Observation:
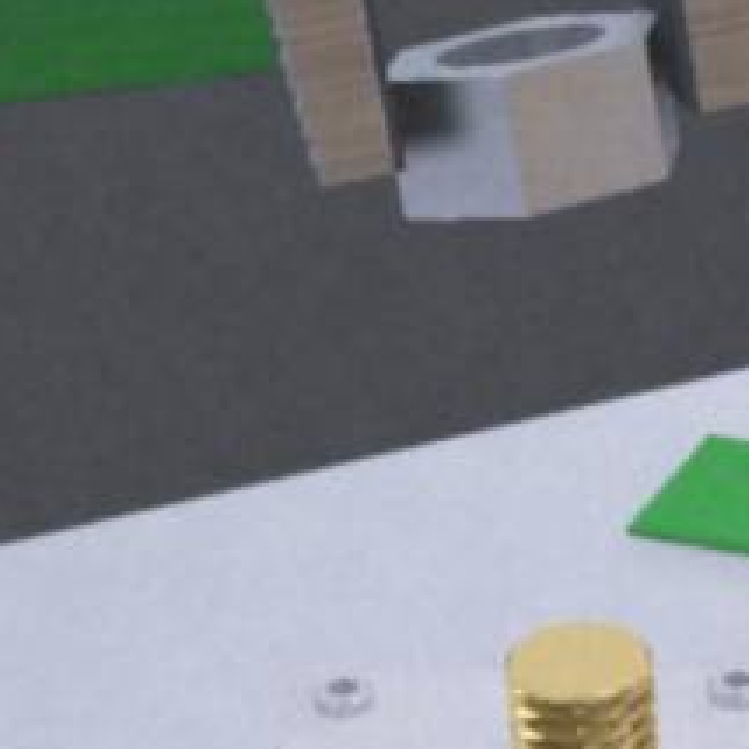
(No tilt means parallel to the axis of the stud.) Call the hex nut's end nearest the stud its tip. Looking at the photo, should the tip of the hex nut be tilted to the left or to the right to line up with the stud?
To the left.
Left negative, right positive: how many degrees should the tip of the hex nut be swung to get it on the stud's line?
-6°
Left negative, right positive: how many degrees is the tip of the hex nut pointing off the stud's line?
6°
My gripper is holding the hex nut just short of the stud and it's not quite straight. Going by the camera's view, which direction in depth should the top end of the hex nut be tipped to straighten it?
Toward the camera
